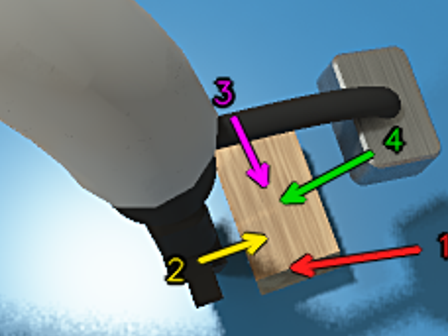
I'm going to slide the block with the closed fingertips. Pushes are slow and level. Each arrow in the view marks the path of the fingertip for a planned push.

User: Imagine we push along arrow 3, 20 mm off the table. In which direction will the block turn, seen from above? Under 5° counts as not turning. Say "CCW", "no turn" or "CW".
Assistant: no turn
